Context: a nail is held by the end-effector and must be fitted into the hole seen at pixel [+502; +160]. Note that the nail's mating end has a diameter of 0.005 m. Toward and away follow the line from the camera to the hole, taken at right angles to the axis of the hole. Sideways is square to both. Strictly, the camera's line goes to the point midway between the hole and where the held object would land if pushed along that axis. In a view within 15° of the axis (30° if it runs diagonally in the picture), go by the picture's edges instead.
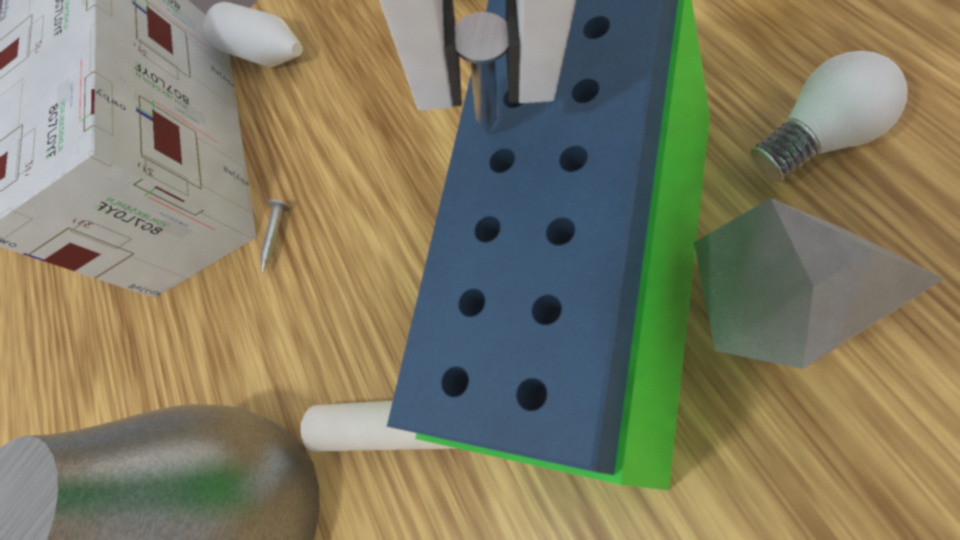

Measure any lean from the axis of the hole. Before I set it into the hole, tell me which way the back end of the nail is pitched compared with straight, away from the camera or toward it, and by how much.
Toward the camera by 13°

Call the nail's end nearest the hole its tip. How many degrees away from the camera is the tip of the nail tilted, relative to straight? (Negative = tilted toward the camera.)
13°

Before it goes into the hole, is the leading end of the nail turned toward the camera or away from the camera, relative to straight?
away

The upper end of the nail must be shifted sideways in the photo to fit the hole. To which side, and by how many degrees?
Left, 17°

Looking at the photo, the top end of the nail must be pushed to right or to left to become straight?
left

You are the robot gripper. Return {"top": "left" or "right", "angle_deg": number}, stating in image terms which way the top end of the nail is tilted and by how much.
{"top": "right", "angle_deg": 17}

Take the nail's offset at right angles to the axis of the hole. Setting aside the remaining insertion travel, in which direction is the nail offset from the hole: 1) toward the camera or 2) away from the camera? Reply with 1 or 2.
2

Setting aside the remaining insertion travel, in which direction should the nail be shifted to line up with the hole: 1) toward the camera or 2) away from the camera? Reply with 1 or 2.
1
